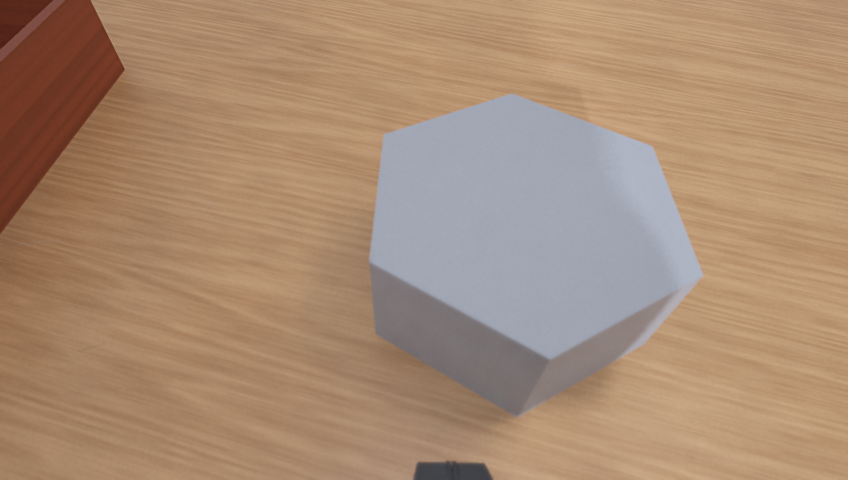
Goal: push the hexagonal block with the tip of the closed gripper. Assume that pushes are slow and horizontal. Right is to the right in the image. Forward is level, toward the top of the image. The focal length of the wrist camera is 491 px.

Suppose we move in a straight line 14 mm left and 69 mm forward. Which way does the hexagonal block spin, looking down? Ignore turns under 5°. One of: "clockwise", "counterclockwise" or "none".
clockwise
